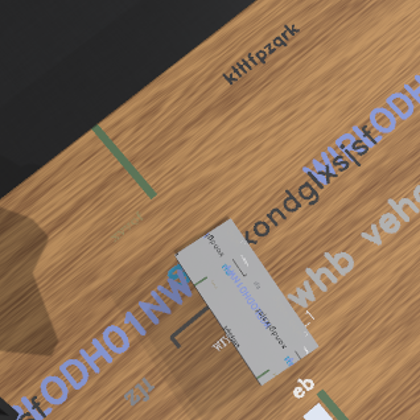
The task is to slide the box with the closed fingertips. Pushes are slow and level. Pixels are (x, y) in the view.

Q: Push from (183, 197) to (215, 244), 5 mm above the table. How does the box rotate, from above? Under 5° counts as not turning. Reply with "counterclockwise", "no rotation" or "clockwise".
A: no rotation
